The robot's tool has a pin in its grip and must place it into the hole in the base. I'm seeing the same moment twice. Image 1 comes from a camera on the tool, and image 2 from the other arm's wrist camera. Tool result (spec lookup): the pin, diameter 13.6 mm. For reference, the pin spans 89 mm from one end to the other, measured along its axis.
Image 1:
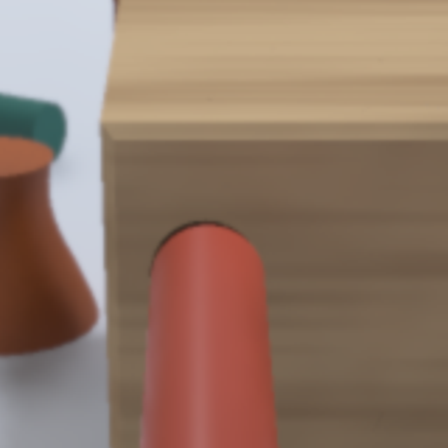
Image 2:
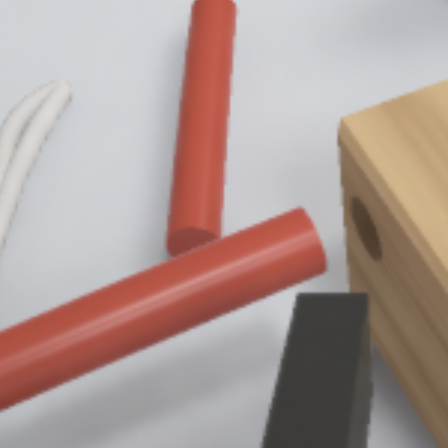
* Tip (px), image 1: x=207, y=280
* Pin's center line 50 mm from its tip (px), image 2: x=67, y=342
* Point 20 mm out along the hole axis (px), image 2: x=272, y=267
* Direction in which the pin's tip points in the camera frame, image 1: [0.00, -0.54, 0.84]
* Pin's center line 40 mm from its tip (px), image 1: x=208, y=430
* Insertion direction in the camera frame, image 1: [0.00, -0.54, 0.84]
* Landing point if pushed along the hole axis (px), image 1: x=207, y=245
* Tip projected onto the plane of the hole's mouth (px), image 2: x=366, y=218
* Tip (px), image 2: x=312, y=239
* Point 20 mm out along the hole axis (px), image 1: x=205, y=337
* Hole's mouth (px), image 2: x=365, y=229

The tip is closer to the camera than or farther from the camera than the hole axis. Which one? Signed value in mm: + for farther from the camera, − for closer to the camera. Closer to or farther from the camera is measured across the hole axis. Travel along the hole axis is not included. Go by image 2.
-3
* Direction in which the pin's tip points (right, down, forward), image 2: [0.87, -0.39, 0.30]
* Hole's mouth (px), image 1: x=204, y=273
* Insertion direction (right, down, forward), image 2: [0.87, -0.39, 0.30]
